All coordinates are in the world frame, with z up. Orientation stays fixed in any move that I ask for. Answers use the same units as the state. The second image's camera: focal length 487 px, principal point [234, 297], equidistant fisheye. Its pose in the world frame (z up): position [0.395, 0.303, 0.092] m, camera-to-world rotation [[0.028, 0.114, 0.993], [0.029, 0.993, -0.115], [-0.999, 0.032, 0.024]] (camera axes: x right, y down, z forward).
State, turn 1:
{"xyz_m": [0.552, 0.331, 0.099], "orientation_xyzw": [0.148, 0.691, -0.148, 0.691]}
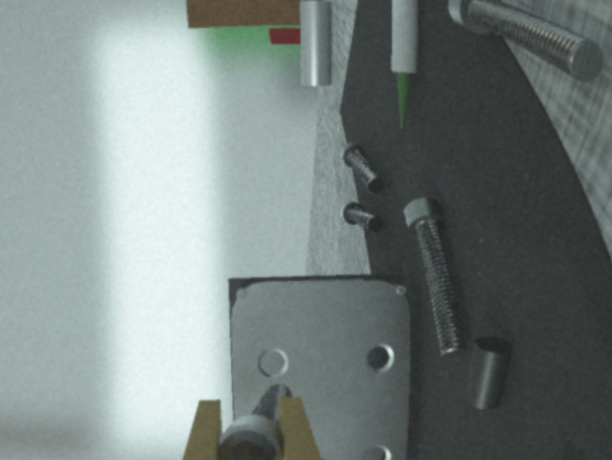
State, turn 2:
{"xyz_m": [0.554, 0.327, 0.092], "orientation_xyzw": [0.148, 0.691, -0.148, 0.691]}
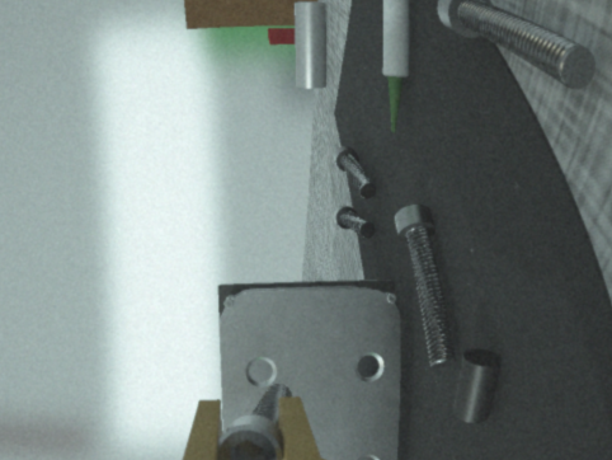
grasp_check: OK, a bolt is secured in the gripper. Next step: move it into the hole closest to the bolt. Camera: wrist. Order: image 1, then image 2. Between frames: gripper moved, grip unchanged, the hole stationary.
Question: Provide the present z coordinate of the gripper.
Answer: 0.092 m

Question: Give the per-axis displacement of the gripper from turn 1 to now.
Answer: [0.002, -0.004, -0.007]
